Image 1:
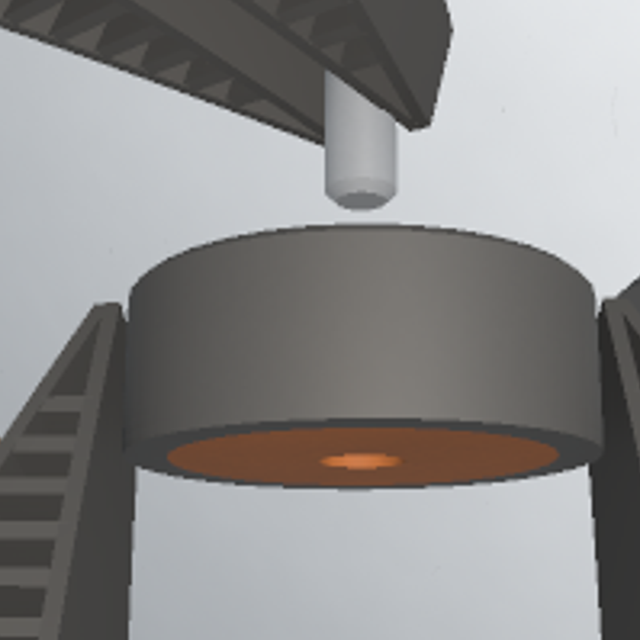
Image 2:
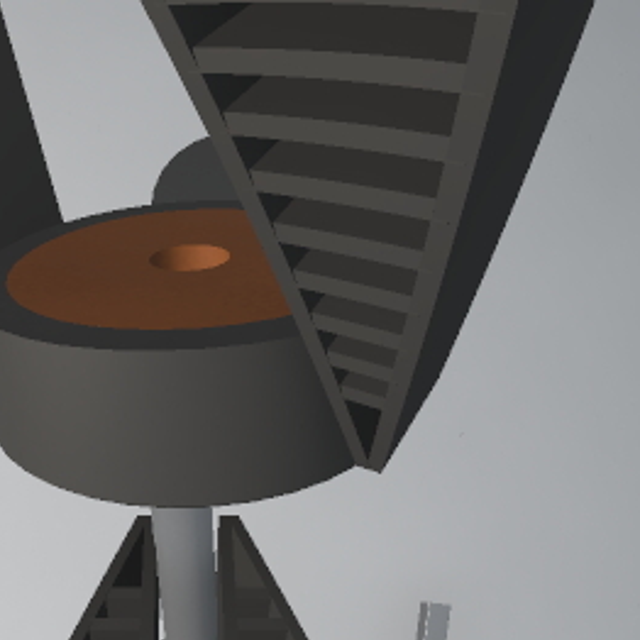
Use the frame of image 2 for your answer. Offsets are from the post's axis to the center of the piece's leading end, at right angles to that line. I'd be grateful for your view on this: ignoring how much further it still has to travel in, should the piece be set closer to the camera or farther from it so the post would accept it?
closer

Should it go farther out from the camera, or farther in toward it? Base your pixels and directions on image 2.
Farther in toward the camera, 3.3 mm.

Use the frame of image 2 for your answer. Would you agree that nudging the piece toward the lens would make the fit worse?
No

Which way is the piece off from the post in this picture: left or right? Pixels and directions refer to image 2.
right
